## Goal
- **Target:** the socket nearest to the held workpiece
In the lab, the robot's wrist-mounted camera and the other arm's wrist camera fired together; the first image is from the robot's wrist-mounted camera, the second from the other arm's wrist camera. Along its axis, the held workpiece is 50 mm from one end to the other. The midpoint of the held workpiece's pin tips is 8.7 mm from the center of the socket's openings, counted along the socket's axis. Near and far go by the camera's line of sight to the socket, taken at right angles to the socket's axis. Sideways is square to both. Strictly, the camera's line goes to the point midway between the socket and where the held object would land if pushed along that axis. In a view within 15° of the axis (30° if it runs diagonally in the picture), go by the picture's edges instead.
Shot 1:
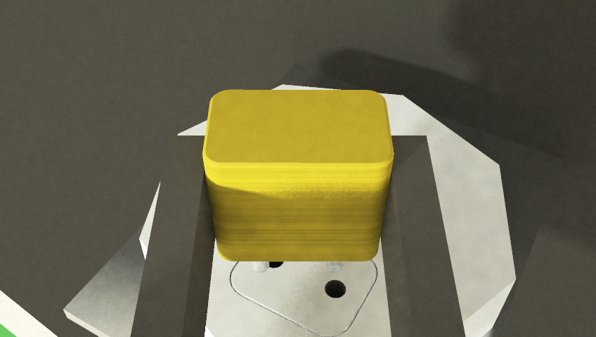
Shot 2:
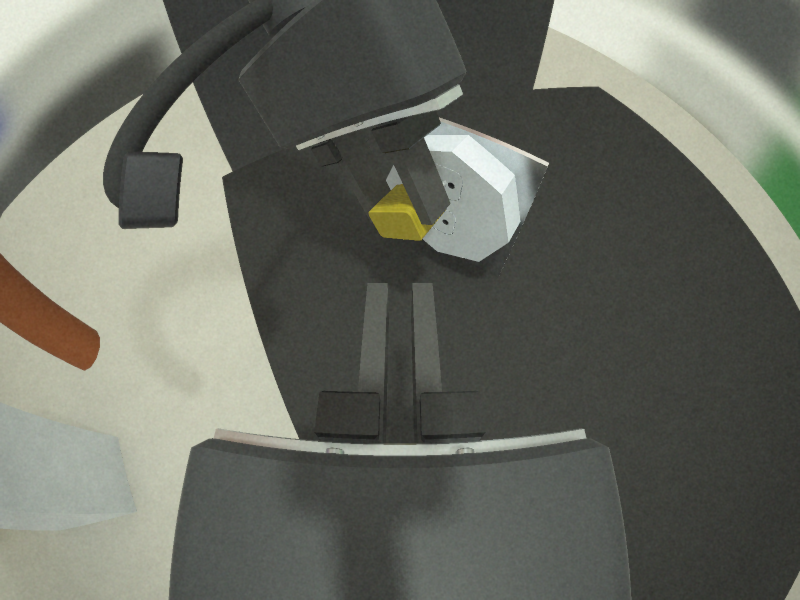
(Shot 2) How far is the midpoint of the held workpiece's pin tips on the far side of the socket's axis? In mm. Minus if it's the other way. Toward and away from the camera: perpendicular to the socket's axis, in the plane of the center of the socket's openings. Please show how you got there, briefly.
Shot 2: tip at (434, 182), socket at (439, 180)
Shot 1: tip at (297, 266), socket at (304, 273)
Let g be the gap along the axis, d the offset away from shot 2's camera, and s the offset to the right in shot 2
s ≈ -2.0 mm
In shot 2 it looks 3.8 mm out along the axis: 0.73 g + 0.69 d = 3.8
In shot 1 it looks -1.8 mm across the axis (right is positive): 0.8 d - 0.6 s = -1.8
Solving: g = 8.8 mm, d = -3.8 mm
So: -3.8
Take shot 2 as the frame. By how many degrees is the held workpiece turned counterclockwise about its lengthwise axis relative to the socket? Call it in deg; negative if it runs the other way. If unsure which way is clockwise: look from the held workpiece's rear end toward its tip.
29
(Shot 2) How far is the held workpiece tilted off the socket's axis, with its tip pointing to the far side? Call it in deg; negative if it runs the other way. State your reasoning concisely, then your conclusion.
If it were straight, the held workpiece would be seen about 48° from end-on
It's seen about 46° from end-on
Its rear end leans 48 - 46 = 2° to the near side, so its tip points to the far side
So: 2
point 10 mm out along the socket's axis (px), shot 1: (305, 252)
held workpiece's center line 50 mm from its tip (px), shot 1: (298, 124)
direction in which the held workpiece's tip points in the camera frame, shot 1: [0.00, 0.68, 0.73]
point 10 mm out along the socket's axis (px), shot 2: (432, 187)
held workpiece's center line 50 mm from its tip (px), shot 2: (393, 225)
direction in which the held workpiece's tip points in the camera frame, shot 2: [0.55, -0.73, 0.39]
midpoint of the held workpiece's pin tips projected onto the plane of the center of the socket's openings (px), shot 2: (440, 176)
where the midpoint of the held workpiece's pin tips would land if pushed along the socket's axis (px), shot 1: (297, 285)
